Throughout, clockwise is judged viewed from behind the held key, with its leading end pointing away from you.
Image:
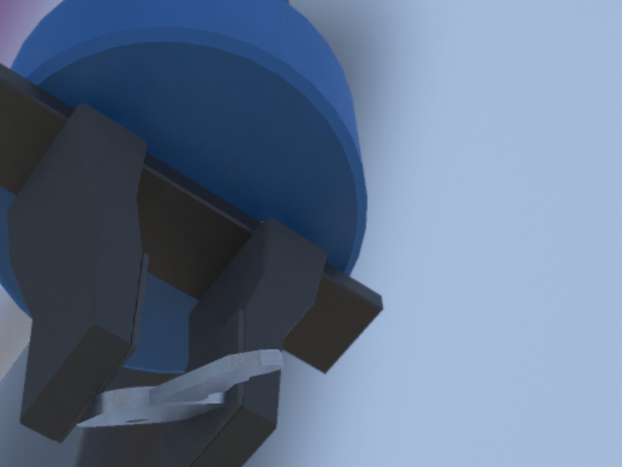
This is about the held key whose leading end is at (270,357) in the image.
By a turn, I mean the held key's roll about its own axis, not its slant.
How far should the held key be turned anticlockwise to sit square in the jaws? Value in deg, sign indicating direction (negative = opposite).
30
